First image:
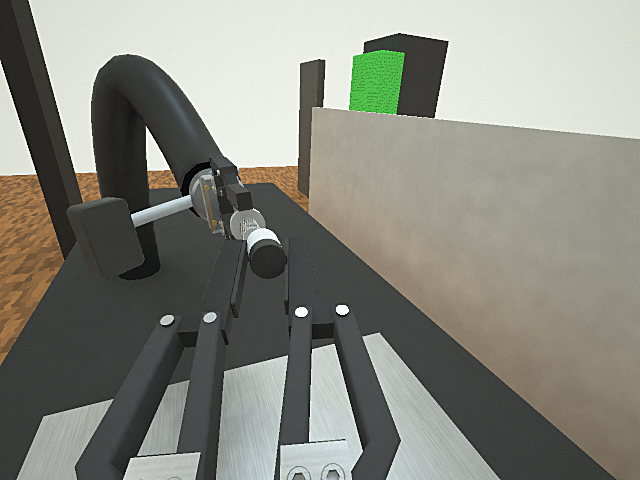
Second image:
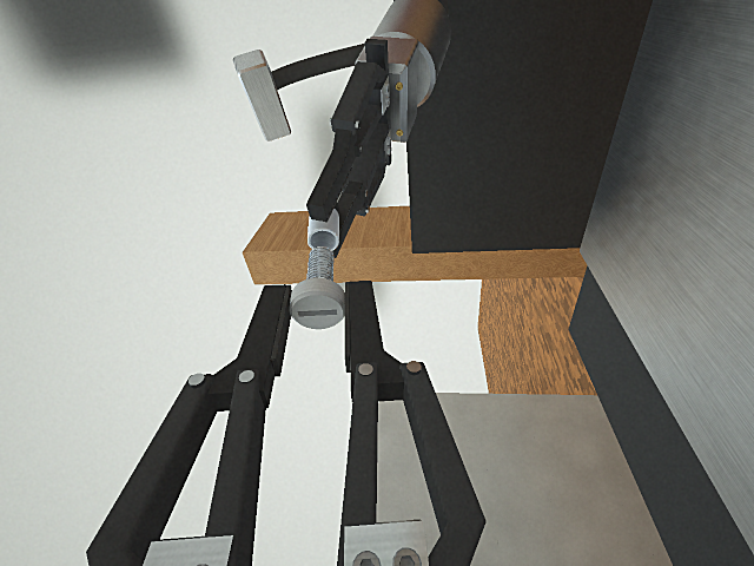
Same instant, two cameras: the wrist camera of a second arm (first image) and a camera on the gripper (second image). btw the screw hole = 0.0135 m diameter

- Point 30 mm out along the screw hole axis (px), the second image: (321, 282)
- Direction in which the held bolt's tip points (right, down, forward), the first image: [0.31, 0.26, -0.91]
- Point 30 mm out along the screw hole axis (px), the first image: (257, 230)
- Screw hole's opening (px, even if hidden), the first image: (262, 243)
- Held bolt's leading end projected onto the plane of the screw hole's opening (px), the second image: (322, 235)

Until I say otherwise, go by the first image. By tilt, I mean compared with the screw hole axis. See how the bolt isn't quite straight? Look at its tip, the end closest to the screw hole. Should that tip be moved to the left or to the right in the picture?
Left

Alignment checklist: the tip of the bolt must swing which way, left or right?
left
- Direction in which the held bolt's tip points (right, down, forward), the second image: [-0.07, -0.68, 0.73]
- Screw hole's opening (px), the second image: (323, 241)
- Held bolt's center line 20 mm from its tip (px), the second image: (319, 284)
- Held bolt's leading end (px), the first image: (253, 237)

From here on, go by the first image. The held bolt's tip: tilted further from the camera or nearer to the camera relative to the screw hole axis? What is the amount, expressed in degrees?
1 degree further
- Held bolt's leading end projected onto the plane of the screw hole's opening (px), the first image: (255, 244)
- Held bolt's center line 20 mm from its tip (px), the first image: (249, 229)
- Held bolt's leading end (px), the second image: (321, 255)
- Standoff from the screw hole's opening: 15 mm

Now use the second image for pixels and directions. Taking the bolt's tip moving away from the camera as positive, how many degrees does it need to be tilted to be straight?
-2°

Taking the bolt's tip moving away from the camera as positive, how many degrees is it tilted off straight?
2°
